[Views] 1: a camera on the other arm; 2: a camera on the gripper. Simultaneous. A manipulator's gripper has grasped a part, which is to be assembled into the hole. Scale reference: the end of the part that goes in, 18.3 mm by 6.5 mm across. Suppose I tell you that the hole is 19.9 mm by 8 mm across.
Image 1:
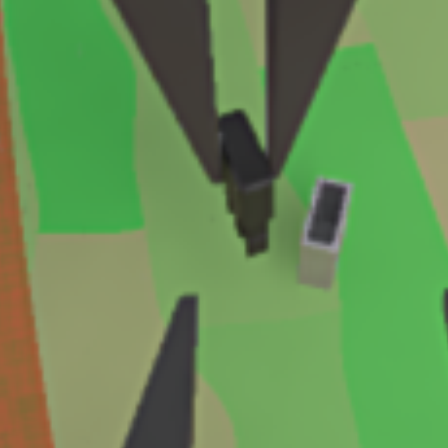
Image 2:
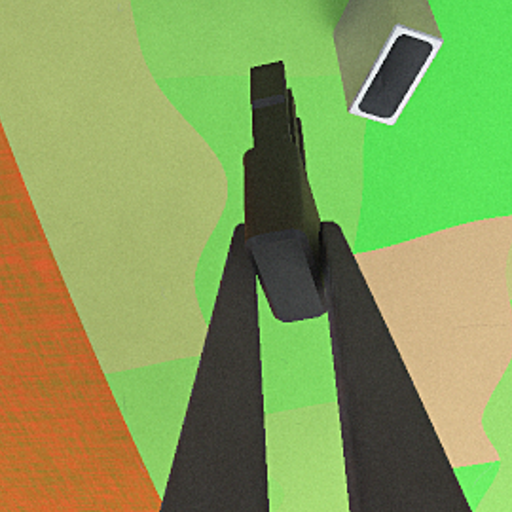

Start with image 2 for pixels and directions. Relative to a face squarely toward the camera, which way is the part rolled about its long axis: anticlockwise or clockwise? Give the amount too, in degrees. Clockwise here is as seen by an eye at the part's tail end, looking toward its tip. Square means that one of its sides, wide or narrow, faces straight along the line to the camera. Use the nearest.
anticlockwise, 11 deg
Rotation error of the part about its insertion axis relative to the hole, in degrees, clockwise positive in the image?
-36
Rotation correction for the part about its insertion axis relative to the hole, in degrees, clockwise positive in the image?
+36
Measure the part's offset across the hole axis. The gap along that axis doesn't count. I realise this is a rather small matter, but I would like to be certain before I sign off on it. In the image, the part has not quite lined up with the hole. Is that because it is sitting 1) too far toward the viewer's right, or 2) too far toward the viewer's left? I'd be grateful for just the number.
2
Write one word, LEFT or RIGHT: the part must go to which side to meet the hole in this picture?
RIGHT
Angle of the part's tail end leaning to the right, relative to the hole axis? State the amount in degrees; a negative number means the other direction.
-1
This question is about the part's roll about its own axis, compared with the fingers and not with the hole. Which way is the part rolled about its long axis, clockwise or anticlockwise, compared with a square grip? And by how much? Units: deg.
anticlockwise, 16 deg
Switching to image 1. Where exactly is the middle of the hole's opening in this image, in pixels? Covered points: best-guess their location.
[327, 212]
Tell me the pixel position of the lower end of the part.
[247, 229]
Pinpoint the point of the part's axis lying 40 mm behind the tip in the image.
[243, 160]
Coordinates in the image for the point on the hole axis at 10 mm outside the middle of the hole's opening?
[329, 196]
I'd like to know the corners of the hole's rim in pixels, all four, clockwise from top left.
[321, 180], [347, 186], [333, 246], [305, 239]
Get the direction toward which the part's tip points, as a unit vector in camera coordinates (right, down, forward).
[0.01, 0.43, 0.90]
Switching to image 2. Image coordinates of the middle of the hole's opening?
[395, 78]
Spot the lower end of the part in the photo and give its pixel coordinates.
[276, 96]
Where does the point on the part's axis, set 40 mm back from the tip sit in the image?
[287, 251]
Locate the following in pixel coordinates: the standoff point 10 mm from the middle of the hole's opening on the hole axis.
[403, 109]
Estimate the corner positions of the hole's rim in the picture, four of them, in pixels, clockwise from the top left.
[399, 32], [436, 44], [390, 120], [355, 110]
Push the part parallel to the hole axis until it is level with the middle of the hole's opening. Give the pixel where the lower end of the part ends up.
[276, 93]
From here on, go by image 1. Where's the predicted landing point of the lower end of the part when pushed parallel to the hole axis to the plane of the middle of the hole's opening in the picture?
[247, 231]
